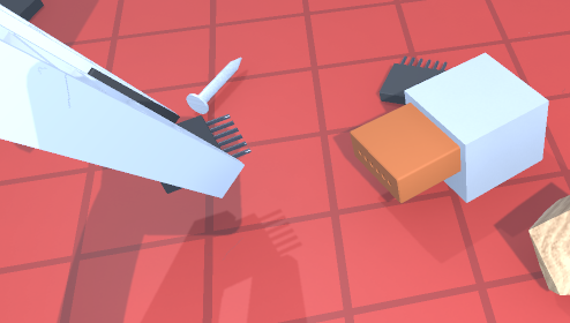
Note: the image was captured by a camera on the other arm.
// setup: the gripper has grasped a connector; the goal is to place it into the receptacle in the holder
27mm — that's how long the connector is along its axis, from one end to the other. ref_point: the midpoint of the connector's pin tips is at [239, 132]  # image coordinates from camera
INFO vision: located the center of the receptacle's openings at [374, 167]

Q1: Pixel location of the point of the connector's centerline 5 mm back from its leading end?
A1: [224, 138]
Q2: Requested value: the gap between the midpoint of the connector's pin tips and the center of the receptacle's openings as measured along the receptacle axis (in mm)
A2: 29.4 mm
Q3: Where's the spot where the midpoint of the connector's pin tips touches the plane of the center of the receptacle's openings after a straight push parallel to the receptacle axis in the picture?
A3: [321, 96]
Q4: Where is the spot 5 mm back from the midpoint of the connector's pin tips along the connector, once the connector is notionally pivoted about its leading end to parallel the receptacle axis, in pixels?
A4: [225, 139]
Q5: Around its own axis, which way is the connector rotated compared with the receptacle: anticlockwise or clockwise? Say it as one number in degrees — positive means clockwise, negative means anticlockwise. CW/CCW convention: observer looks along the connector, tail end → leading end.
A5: 4
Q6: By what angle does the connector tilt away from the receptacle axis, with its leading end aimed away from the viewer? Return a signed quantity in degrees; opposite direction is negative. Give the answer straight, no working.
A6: -4
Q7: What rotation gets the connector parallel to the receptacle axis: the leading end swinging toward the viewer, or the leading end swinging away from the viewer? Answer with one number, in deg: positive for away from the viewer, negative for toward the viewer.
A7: 4
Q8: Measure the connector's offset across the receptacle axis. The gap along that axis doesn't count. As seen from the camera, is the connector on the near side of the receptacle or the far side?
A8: far
